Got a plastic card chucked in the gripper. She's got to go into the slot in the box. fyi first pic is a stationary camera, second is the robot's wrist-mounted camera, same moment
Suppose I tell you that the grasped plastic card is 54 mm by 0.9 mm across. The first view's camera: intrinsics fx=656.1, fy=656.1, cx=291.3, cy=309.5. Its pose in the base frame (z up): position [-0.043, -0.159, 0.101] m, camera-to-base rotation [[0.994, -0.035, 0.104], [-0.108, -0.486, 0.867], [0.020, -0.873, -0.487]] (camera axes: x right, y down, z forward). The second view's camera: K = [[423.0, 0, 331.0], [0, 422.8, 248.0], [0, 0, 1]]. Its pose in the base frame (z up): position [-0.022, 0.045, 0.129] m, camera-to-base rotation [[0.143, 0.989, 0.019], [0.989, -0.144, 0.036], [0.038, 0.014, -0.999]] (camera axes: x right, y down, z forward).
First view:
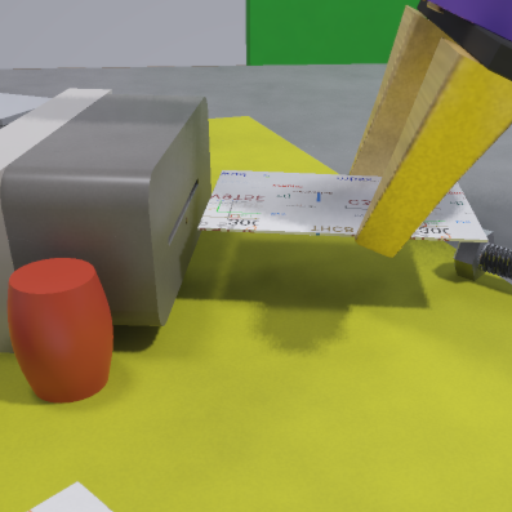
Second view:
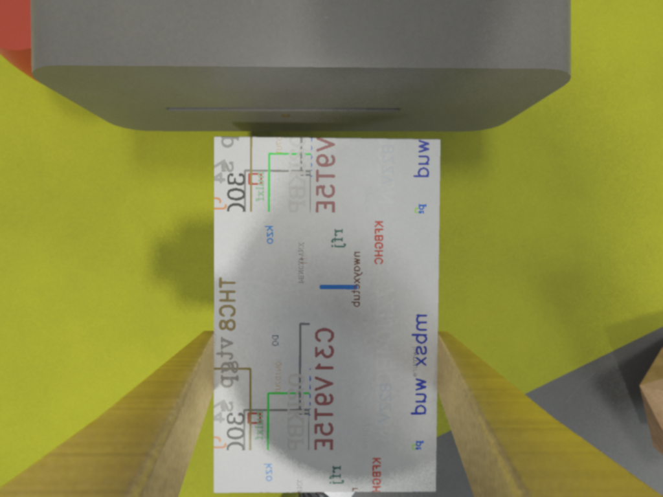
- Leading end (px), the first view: (211, 196)
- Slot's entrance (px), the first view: (185, 208)
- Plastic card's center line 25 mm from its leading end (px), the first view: (286, 200)
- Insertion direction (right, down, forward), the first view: [-1.00, -0.03, 0.01]
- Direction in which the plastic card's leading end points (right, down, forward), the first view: [-1.00, -0.05, 0.02]
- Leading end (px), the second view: (327, 138)
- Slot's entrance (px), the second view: (284, 109)
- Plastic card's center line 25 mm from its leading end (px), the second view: (327, 242)
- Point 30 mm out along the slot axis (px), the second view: (285, 234)
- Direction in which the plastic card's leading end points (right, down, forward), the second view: [0.01, -1.00, -0.02]
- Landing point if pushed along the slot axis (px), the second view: (327, 109)
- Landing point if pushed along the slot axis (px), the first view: (190, 196)

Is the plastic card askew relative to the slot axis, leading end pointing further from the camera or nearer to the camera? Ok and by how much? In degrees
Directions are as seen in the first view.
1° further

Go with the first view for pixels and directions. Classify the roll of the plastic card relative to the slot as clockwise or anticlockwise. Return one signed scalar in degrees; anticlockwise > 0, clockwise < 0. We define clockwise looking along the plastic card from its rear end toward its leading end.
1

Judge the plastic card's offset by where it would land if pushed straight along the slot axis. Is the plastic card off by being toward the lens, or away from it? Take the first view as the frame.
Away from the lens, 9.6 mm.

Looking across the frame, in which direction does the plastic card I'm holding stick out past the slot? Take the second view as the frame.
To the right.

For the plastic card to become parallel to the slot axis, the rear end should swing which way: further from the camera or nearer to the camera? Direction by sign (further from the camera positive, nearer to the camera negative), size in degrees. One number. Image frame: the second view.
-1
